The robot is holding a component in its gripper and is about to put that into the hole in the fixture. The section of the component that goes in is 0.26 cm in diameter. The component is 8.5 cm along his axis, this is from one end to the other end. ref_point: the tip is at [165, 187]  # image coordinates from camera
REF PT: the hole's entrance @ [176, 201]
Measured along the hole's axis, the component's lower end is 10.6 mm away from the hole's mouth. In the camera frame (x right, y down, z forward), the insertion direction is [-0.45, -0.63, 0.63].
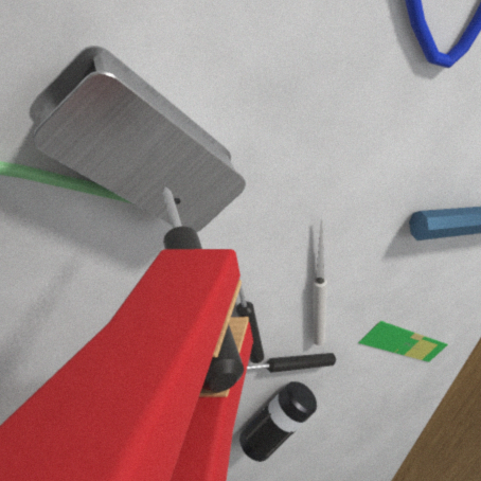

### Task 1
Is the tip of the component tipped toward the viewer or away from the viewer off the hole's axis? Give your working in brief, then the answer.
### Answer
If it were straight, the component would be seen about 34° from end-on
It's seen about 29° from end-on
Its rear end leans 34 - 29 = 5° toward the viewer, so its tip points away from the viewer
Final answer: Away
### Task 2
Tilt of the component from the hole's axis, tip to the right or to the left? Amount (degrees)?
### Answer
Right, 1 degree
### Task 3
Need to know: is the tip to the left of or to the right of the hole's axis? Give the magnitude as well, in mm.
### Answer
Left, 1.9 mm
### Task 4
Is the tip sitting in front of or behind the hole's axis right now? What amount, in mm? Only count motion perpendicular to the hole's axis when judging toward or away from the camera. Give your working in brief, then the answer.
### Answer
Tip at [165, 187], hole at [176, 201]
Gap along the axis ≈ 10.6 mm
Pushed straight in, it lands at [159, 170]
Its miss has a component of 33.8 px toward the viewer
Scale that way ≈ 2.32 px/mm
Offset = 33.8 / 2.32 = 14.6 mm
Final answer: In front, 14.6 mm
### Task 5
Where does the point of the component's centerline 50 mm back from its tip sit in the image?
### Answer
[192, 278]
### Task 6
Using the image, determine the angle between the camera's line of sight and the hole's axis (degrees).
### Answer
36 degrees
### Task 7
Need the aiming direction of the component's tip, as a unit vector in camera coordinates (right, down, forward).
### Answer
[-0.43, -0.57, 0.70]
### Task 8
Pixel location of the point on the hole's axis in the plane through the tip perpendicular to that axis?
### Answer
[182, 217]
